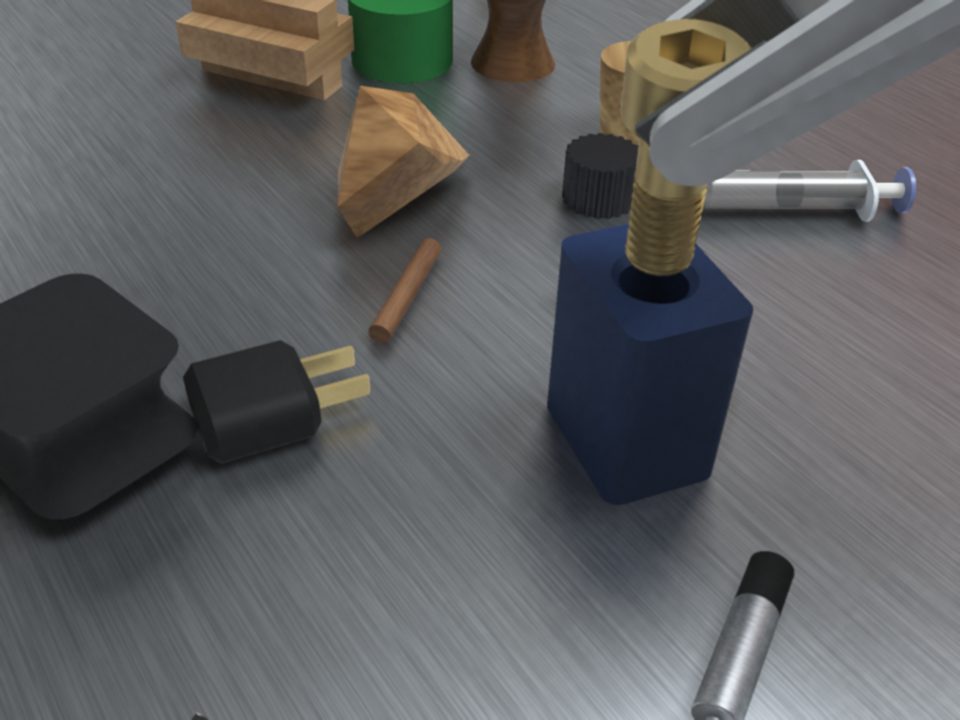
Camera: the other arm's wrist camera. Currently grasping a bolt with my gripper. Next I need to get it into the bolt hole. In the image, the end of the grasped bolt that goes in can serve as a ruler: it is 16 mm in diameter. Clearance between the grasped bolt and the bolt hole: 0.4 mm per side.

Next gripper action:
Swing the bolt's top 7 deg to the far side, pivoting on its tip. Then guide it straight in.
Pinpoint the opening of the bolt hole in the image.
(655, 276)
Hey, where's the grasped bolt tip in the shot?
(658, 254)
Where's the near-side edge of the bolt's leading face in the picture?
(655, 275)
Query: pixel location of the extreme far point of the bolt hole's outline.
(658, 256)
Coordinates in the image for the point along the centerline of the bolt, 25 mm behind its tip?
(673, 167)
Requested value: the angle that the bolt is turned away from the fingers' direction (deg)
47 deg
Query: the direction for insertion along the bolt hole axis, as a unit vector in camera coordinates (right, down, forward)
[-0.03, 0.76, 0.66]
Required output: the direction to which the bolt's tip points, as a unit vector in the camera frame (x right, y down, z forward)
[0.01, 0.67, 0.74]
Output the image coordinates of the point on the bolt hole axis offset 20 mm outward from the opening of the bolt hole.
(667, 204)
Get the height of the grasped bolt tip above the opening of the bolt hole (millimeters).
6 mm
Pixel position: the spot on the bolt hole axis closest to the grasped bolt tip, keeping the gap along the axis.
(658, 254)
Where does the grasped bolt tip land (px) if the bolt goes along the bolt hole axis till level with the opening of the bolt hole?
(655, 276)
